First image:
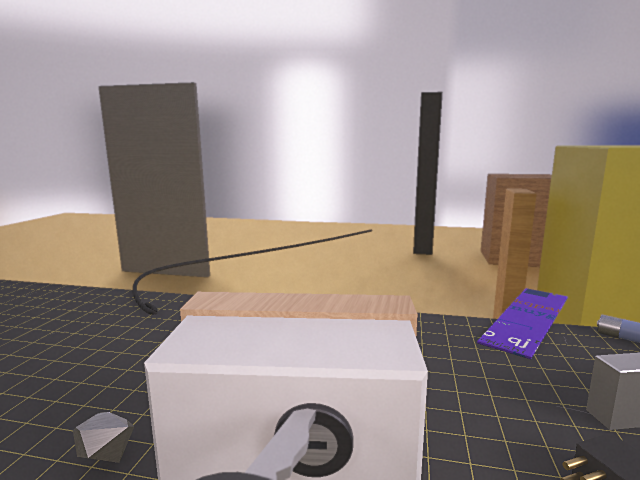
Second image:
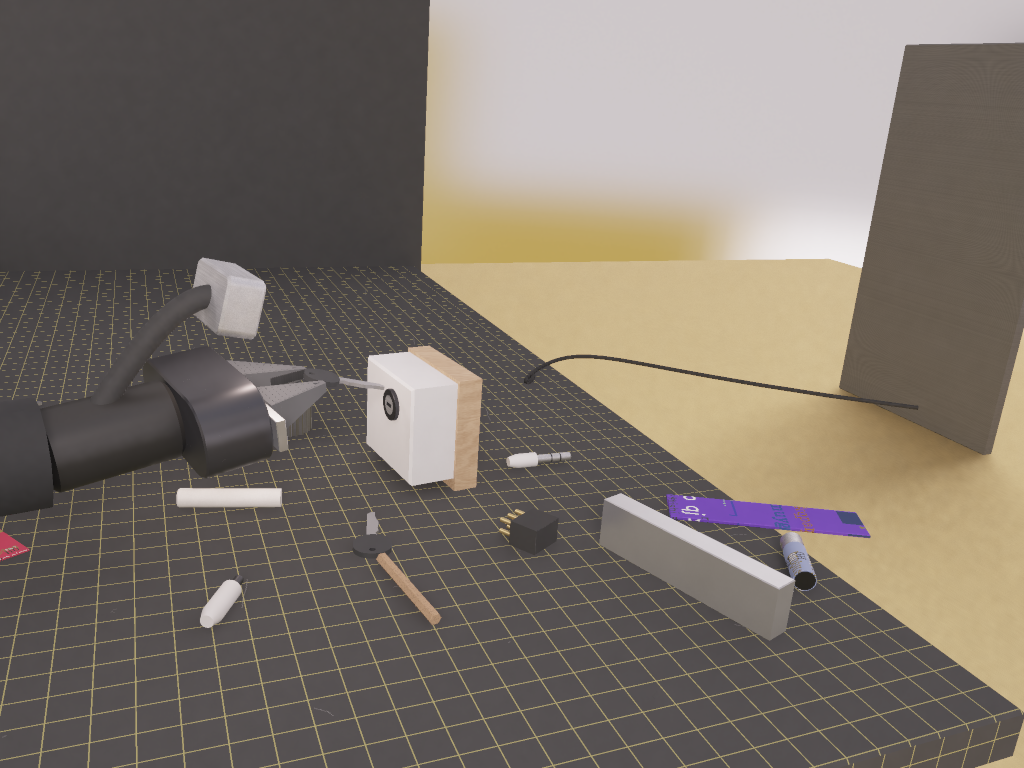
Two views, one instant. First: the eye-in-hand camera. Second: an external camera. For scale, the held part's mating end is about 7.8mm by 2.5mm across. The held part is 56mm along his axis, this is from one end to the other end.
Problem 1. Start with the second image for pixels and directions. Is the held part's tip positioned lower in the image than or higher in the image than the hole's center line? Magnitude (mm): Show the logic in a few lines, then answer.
Leading end at [383, 388], hole at [389, 404]
Gap along the axis ≈ 4.1 mm
Pushed straight in, it lands at [389, 387]
Its miss has a component of 17.3 px toward the top of the picture
Scale that way ≈ 1.42 px/mm
Offset = 17.3 / 1.42 = 12.2 mm
Answer: 12.2 mm higher
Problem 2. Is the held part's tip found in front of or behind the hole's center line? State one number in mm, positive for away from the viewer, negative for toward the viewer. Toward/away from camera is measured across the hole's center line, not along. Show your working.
The second image: leading end at [383, 388], hole at [389, 404]
The first image: leading end at [311, 414], hole at [312, 444]
Let g be the gap along the axis, d the offset away from the second image's camera, and s the offset downward in the second image
s ≈ -12.2 mm
In the second image it looks 2.0 mm out along the axis: 0.93 g + 0.38 d = 2.0
In the first image it looks -1.4 mm across the axis (right is positive): -0.89 d + 0.46 s = -1.4
Solving: g = 4.1 mm, d = -4.7 mm
Answer: -4.7
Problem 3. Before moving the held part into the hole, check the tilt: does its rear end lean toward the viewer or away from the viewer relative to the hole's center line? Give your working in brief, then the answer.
If it were straight, the held part would be seen about 68° from end-on
It's seen about 76° from end-on
Its rear end leans 76 - 68 = 8° away from the viewer, so its leading end points toward the viewer
Answer: Away
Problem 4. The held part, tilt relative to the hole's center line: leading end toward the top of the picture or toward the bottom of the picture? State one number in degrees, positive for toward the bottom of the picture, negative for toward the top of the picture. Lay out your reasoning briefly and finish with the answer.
Leading end at [383, 388]
50 mm back along its center line: [312, 376]
If it were straight, that would be at [314, 396]
The difference has a component of 20.5 px toward the top of the picture
At about 1.48 px/mm, that's 20.5 / 1.48 = 13.9 mm
Its rear end leans asin(13.9 / 50) = 16° that way, so its leading end points toward the bottom of the picture
Answer: 16
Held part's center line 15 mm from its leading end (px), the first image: [291, 441]
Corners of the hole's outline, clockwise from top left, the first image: [298, 440], [327, 441], [327, 449], [298, 448]
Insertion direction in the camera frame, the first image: [0.06, -0.24, 0.97]
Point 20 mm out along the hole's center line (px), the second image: [362, 408]
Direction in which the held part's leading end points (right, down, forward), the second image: [0.91, 0.16, 0.38]
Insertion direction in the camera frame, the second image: [0.86, -0.11, 0.50]
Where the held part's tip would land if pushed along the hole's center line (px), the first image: [312, 404]
